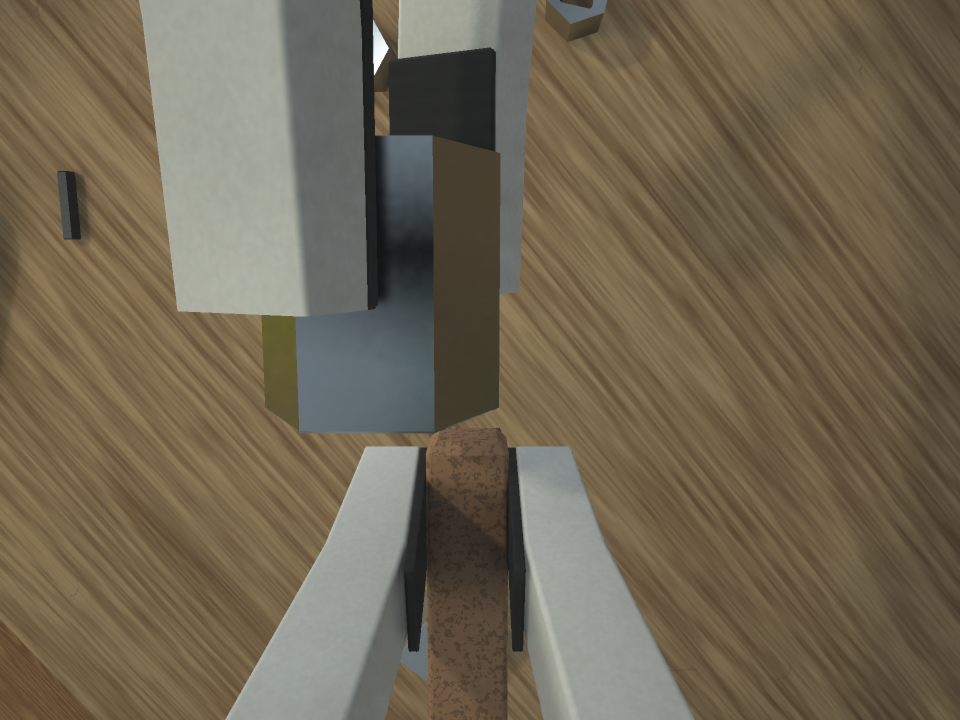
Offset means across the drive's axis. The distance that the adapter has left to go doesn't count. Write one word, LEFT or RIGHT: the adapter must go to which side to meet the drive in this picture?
RIGHT
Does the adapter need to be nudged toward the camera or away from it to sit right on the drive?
Away from it
